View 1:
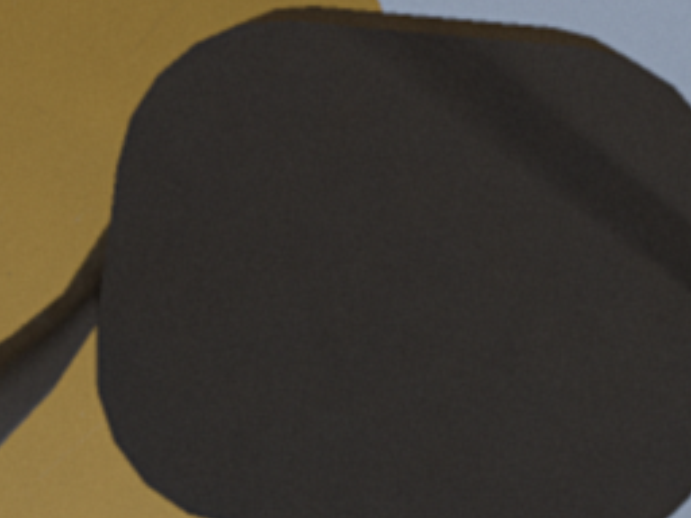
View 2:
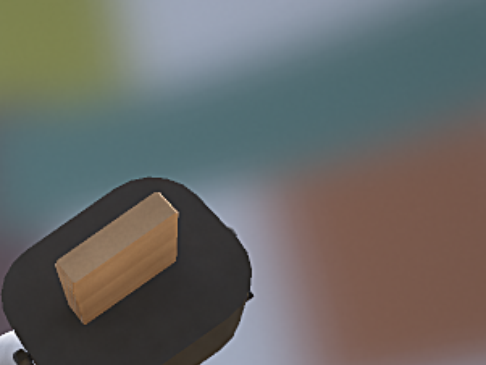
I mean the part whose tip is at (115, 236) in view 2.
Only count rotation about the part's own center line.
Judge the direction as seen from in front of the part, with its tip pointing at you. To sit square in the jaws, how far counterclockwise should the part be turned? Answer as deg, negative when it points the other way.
-5
